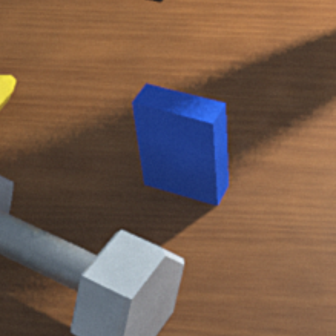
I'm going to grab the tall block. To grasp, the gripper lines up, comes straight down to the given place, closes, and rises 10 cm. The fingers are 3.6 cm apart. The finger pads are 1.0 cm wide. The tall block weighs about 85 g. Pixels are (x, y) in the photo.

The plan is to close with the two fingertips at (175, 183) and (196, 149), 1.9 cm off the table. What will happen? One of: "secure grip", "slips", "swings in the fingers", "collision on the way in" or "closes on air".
secure grip
